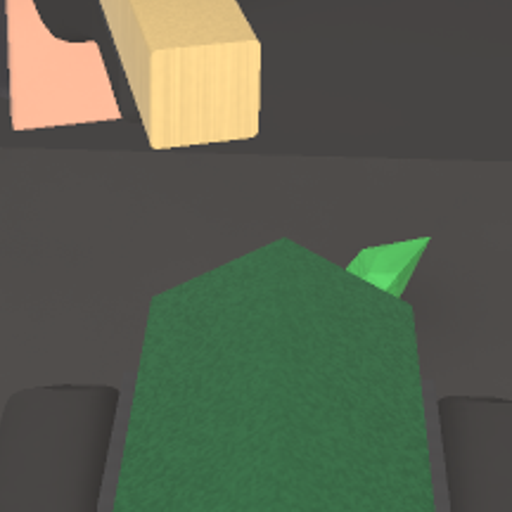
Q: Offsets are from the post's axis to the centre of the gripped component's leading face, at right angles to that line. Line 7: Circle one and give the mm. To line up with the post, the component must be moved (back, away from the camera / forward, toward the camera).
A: Forward, toward the camera, 2 mm

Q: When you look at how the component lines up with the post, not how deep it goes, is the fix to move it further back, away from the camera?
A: No

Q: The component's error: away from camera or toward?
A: Away from the camera.

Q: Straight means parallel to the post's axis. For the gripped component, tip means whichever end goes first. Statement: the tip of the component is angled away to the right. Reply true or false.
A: true

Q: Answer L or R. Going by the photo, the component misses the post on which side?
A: L

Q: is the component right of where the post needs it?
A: no

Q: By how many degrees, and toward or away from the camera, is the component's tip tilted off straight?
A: 7 degrees, away from the camera.

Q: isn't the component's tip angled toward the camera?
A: no

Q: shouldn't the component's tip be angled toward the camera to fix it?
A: yes
